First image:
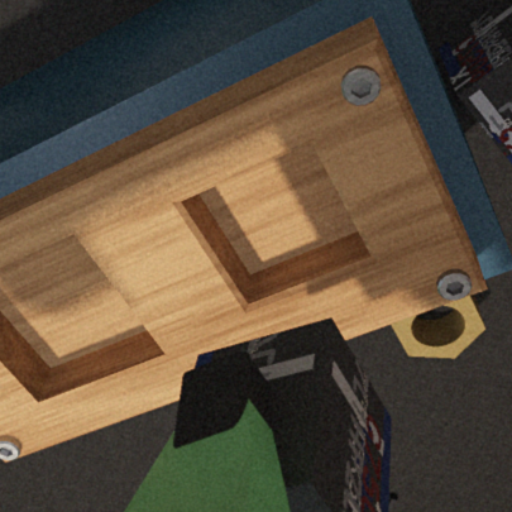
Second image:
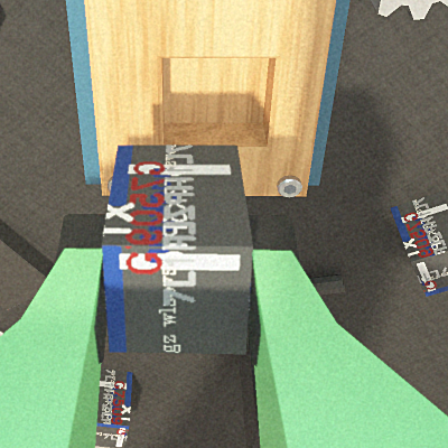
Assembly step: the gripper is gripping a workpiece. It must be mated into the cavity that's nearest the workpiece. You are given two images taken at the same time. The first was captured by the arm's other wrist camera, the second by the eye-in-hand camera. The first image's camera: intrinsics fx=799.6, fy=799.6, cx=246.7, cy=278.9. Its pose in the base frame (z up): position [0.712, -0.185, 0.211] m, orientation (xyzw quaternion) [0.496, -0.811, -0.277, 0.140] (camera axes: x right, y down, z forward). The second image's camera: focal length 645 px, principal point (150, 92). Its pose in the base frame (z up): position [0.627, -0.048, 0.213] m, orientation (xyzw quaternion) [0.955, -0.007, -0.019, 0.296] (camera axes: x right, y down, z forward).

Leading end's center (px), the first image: (295, 386)
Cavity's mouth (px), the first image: (277, 232)
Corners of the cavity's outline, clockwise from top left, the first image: (179, 204), (311, 145), (371, 259), (247, 307)
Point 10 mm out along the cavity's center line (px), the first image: (276, 261)
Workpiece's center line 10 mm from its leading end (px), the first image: (288, 432)
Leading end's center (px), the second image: (177, 193)
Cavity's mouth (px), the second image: (217, 107)
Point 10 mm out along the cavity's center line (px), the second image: (219, 131)
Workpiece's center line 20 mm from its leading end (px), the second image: (177, 257)
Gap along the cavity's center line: 33.0 mm
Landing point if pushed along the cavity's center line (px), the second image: (177, 103)
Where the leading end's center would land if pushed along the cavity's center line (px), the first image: (295, 272)
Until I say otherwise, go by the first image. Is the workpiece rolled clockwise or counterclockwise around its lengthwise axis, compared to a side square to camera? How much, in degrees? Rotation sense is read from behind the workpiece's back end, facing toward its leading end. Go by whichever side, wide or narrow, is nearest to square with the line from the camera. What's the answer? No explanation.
32° counterclockwise
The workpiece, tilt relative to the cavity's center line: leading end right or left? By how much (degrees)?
7° right
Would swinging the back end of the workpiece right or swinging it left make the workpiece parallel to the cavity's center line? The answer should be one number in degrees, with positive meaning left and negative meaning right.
-7
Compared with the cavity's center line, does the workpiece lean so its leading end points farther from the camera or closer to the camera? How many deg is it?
4° closer
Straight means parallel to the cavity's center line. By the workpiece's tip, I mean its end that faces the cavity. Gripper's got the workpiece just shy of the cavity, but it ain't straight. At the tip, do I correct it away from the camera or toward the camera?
Away
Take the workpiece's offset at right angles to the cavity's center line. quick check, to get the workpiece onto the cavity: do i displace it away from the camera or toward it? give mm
toward the camera, 9.5 mm
